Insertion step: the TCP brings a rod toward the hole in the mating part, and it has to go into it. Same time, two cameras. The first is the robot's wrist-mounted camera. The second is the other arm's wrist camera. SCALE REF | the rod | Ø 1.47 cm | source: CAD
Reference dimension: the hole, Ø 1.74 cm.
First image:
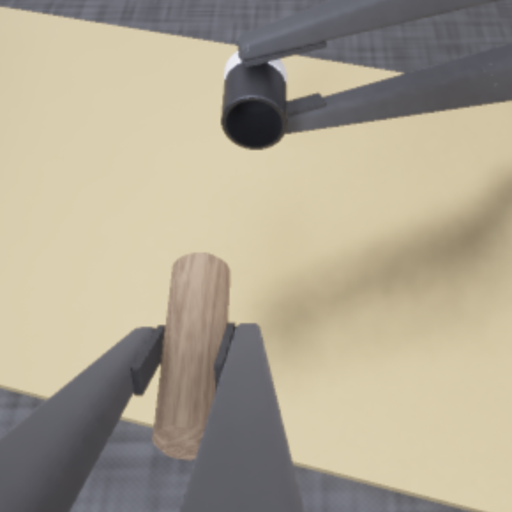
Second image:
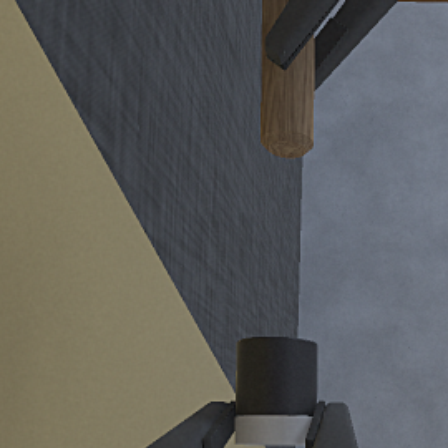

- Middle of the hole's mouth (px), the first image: (254, 124)
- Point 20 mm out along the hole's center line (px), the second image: (279, 265)
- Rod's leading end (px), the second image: (287, 149)
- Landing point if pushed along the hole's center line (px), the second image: (283, 349)
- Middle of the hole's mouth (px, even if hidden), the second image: (277, 342)
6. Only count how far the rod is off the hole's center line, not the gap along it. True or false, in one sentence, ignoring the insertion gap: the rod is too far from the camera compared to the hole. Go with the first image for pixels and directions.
True, it is too far from the camera.
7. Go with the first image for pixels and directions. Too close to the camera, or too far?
Too far.
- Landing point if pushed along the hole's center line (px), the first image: (214, 127)
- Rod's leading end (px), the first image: (202, 266)
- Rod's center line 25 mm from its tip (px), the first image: (195, 346)
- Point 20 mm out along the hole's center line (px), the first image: (252, 168)
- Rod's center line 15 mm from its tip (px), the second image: (287, 98)
